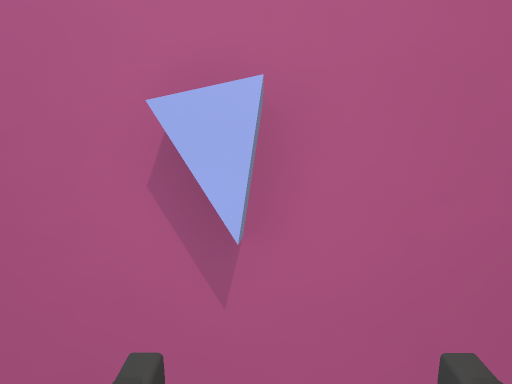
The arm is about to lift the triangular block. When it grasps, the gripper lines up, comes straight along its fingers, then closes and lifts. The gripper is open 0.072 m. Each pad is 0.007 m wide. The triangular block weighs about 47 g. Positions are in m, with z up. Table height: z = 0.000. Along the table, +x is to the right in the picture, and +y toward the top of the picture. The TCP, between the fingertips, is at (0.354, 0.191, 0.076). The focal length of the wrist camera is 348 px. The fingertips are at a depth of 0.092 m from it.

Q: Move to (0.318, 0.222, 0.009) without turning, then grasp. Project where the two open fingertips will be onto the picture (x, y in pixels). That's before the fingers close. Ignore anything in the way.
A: (128, 230) and (284, 229)

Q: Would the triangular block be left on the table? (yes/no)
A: no

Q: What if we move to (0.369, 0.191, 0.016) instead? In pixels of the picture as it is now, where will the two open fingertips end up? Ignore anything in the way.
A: (236, 304) and (402, 304)
